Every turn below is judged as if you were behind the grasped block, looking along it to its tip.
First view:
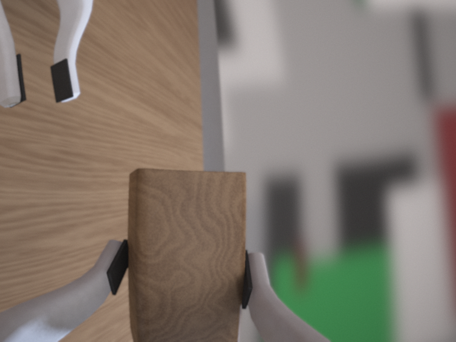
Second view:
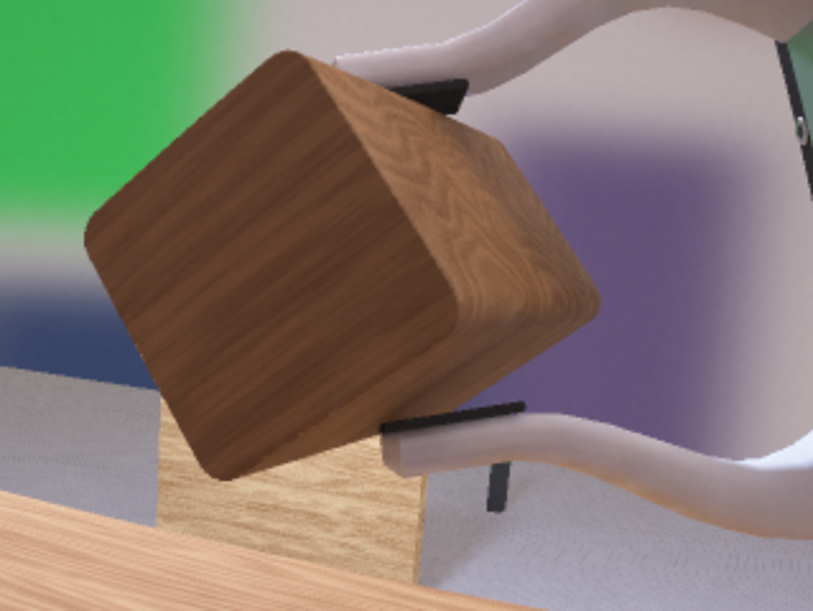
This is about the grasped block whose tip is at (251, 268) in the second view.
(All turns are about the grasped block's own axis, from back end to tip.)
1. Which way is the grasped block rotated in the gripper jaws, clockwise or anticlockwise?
clockwise

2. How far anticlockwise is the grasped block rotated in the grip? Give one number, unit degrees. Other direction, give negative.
-22
